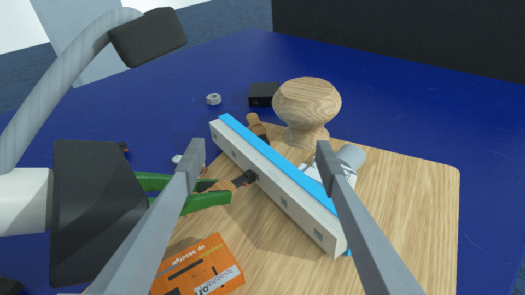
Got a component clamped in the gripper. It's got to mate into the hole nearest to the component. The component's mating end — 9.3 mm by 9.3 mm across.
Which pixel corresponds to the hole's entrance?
(256, 176)

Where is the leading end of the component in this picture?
(253, 174)

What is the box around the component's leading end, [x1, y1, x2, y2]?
[250, 169, 256, 180]

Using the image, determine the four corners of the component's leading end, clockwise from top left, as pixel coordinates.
(250, 169), (255, 173), (256, 180), (251, 176)

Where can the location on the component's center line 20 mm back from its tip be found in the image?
(235, 183)

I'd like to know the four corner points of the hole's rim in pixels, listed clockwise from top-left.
(252, 169), (258, 175), (259, 182), (253, 177)

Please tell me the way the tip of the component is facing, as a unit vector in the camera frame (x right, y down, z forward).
[0.81, -0.37, 0.46]

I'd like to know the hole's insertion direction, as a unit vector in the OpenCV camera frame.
[0.82, -0.40, 0.42]

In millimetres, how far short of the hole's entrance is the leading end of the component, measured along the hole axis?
3 mm

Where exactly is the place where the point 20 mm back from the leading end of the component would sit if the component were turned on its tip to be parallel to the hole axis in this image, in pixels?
(235, 184)

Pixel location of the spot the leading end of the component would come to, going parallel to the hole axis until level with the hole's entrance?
(255, 173)

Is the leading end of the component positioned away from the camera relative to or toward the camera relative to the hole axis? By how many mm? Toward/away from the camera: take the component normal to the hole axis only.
Unclear from this view: somewhere between 7 mm toward and 5 mm away. I'd look again from closer, or from another side.

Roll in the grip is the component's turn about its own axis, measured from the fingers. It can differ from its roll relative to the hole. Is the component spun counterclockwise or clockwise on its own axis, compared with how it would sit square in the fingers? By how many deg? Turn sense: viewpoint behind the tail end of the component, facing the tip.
Can't tell exactly from this view: somewhere between 21° clockwise and 29° counterclockwise. I'd look again from closer, or from another side.

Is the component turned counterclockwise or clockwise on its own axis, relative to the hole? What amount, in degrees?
Unclear from this view: somewhere between 2° clockwise and 47° counterclockwise. I'd look again from closer, or from another side.
